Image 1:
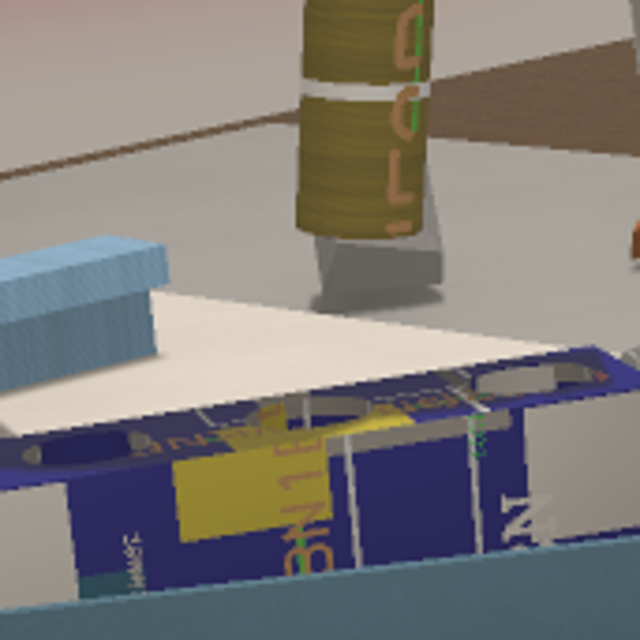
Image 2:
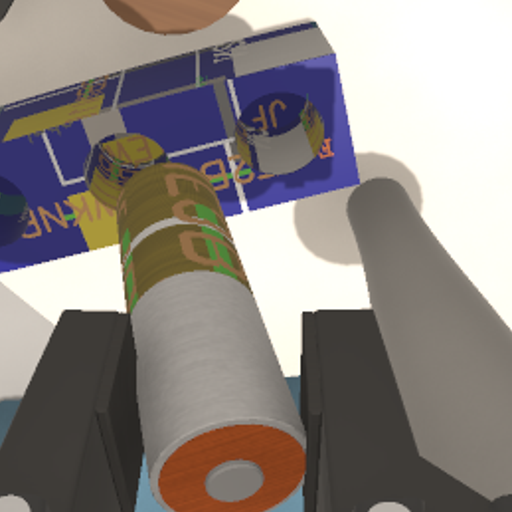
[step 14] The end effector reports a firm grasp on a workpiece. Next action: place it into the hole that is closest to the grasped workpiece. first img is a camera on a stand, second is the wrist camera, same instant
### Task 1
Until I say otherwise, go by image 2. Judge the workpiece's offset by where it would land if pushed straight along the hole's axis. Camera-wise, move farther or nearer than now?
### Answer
Farther

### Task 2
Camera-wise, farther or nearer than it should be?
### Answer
Nearer

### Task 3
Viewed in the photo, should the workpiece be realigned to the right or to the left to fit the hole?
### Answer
Left

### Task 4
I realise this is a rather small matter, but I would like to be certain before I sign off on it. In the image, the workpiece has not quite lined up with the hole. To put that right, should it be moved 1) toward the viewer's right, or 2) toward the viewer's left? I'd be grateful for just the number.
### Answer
2

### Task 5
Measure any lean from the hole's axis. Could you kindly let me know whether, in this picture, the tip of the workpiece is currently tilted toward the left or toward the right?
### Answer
The tip is tilted toward the left.

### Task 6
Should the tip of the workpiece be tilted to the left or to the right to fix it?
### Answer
The tip should be tilted to the right.

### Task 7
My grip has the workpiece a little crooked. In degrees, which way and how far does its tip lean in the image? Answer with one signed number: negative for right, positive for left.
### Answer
7°

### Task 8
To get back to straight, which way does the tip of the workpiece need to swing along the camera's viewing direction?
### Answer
Toward the camera

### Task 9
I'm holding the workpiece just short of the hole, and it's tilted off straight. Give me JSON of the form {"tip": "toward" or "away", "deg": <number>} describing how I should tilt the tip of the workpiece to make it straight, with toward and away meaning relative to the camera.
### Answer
{"tip": "toward", "deg": 2}
